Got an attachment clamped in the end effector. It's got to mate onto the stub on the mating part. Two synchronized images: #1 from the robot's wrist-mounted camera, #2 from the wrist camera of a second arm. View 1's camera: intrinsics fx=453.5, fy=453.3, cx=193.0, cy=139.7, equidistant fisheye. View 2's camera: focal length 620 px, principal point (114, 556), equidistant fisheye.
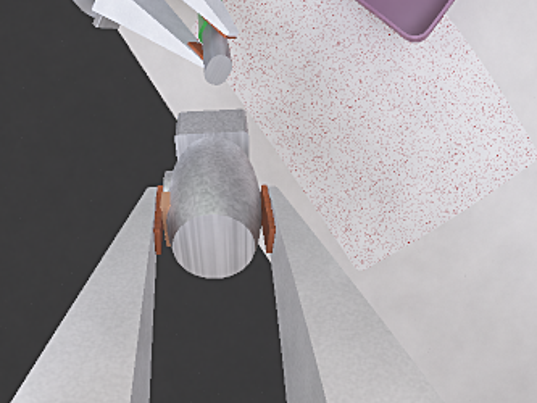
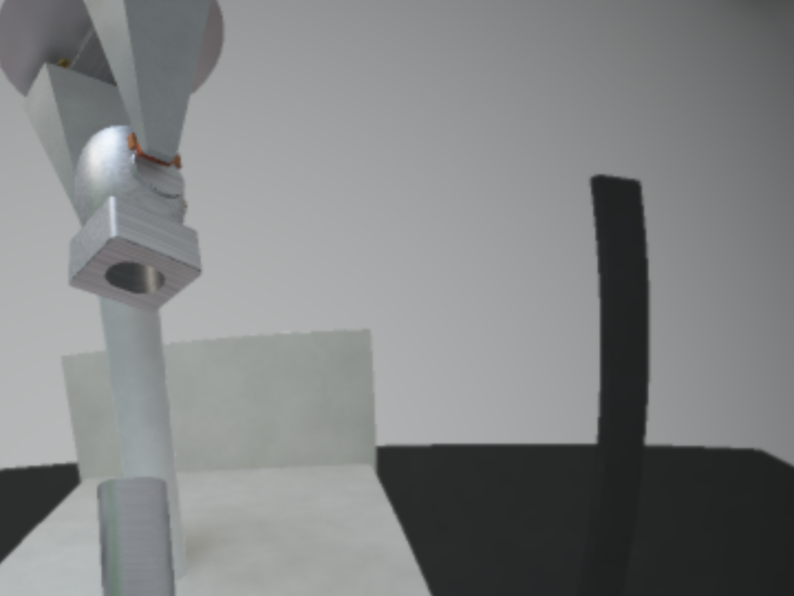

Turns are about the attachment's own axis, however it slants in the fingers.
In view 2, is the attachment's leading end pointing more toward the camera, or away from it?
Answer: toward

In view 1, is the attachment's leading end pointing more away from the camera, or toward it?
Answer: away

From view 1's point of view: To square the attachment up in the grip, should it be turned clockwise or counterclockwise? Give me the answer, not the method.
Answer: clockwise

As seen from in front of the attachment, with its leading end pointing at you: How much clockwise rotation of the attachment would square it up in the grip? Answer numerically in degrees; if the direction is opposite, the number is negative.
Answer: -4.4

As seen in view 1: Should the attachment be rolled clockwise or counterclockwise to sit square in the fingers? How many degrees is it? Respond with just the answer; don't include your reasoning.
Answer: 4.4° clockwise
